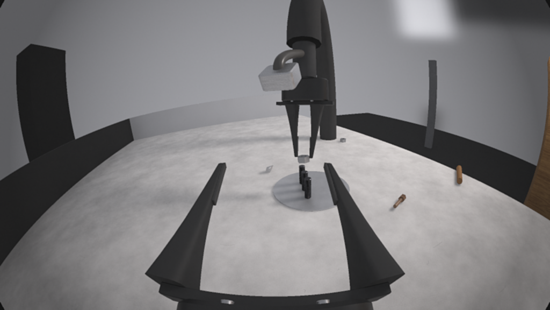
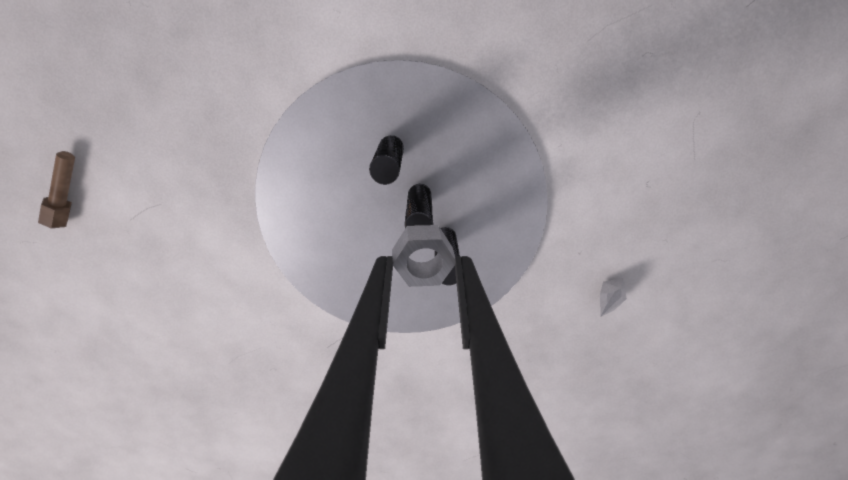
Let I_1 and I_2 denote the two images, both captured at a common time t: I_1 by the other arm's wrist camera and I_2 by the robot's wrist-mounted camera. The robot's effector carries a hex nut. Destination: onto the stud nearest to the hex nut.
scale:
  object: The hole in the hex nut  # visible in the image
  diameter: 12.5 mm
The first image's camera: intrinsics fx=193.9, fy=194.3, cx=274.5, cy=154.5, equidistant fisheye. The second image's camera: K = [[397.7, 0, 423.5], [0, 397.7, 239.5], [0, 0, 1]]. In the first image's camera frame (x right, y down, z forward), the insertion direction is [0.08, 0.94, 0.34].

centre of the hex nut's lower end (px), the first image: (303, 161)
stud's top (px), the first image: (304, 171)
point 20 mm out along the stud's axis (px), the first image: (304, 161)
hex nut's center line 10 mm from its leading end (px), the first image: (303, 156)
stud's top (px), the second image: (418, 226)
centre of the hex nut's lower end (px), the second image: (422, 248)
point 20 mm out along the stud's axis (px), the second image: (418, 248)
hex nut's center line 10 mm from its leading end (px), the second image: (424, 263)
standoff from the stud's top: 19 mm
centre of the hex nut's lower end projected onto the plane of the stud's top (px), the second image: (422, 226)
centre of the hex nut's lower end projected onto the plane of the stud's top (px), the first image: (303, 171)

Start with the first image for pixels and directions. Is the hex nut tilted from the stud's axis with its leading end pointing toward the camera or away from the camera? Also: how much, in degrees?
6 degrees toward

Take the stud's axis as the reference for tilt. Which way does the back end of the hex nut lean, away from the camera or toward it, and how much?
Away from the camera, 6 degrees.

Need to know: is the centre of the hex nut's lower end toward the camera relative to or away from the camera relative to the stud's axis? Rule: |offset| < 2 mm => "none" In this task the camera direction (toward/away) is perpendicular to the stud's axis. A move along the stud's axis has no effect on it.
none

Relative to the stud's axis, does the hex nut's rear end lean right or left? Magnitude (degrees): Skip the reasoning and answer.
3 degrees left
